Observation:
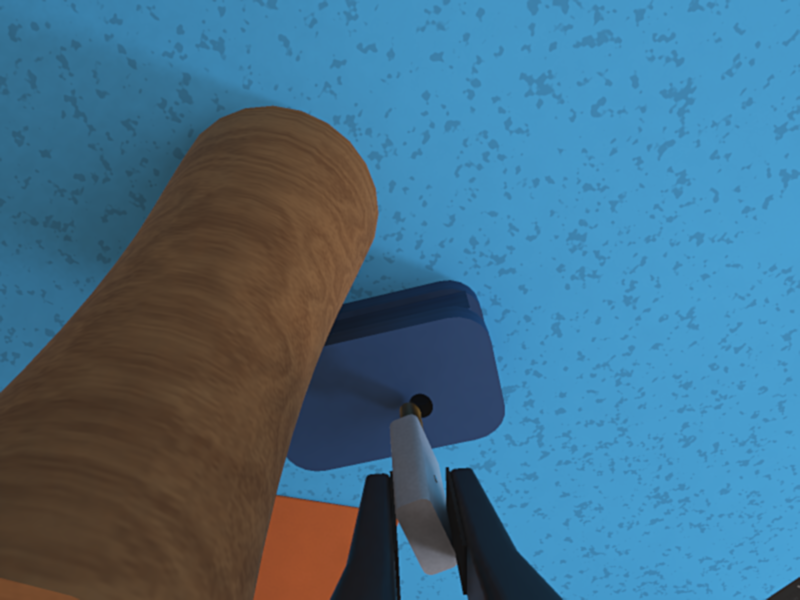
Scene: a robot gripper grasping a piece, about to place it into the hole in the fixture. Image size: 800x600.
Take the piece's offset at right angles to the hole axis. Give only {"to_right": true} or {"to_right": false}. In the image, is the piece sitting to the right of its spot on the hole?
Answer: {"to_right": false}
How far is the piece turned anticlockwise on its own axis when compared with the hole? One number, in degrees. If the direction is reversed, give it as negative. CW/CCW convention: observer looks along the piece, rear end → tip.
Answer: 8
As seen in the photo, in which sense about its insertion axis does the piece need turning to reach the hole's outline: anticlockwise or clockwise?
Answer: clockwise
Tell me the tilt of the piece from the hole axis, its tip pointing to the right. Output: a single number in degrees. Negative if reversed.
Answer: -3
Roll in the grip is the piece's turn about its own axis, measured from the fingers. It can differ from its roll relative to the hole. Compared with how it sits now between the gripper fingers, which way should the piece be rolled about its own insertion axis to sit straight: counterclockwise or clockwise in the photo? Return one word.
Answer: clockwise
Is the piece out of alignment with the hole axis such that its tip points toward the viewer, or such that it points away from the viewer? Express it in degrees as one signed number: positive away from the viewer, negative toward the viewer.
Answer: 10
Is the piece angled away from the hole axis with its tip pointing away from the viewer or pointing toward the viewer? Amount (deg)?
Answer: Away, 10°
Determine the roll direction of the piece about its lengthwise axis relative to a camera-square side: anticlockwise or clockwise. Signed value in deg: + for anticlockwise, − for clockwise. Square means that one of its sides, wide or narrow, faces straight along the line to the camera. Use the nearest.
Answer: 15
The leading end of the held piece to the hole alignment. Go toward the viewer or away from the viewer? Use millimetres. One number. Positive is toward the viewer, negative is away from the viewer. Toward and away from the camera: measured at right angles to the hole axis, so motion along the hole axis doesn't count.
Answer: -0.7
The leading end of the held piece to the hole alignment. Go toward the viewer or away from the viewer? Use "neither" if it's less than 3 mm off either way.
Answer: neither
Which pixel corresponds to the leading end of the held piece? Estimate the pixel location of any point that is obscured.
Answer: (410, 413)
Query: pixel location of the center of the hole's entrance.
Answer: (420, 405)
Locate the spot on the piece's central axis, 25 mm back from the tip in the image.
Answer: (417, 464)
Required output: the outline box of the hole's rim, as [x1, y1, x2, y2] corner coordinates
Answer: [408, 393, 433, 417]
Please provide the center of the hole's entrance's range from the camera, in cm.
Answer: 16.7 cm
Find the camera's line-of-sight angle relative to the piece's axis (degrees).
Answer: 29°
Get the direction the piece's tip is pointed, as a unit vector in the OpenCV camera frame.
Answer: [-0.05, -0.30, 0.95]
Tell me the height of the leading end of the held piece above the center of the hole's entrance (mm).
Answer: 4.1 mm
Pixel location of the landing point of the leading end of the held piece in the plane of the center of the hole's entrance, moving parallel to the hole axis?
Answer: (409, 404)
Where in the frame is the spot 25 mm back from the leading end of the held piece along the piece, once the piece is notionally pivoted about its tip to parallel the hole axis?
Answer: (413, 479)
